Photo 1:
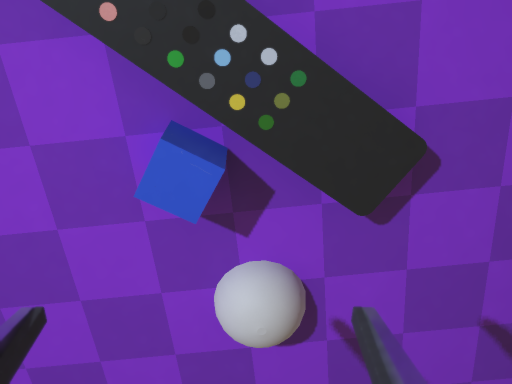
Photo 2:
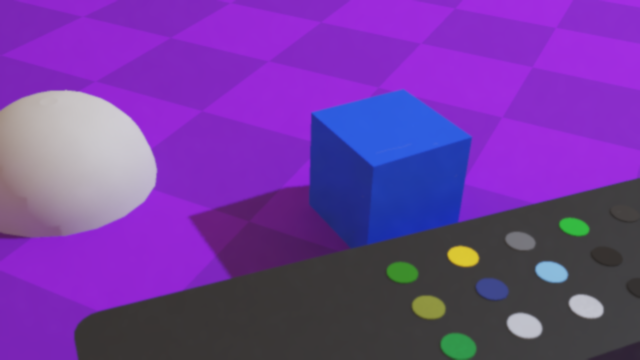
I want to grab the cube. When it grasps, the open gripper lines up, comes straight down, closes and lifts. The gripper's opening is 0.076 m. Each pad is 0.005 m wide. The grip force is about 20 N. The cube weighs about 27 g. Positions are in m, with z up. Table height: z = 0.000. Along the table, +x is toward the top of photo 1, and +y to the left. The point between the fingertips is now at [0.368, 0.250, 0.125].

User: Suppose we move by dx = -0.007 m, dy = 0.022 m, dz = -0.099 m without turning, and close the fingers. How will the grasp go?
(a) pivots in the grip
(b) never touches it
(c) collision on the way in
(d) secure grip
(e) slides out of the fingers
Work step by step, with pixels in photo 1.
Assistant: Open fingertips: [91, 184] and [255, 185]
Their height above the table: 0.026 m
Way in: clear.
The fingers overlap it by 0.005 m from their tips.
Width at the pads: 0.036 m
Once gripped, the pads press on it about 25° from head-on.
Weight: about 27 g
Center of mass: [183, 170], 0.004 m horizontally from the middle of where it's gripped
The pads can hold that.
Answer: d

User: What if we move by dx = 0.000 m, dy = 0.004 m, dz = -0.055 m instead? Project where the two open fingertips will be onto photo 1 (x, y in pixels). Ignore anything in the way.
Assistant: [98, 212] and [306, 213]

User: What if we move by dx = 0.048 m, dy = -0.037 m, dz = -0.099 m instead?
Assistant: [214, 59] and [397, 62]

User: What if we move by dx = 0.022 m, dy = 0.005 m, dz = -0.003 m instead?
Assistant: [10, 229] and [335, 231]

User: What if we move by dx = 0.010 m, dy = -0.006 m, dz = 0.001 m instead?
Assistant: [62, 283] and [381, 284]

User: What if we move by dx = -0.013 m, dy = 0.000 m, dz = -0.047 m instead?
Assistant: [107, 255] and [317, 255]

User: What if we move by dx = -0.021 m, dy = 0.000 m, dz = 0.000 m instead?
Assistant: [62, 376] and [344, 374]
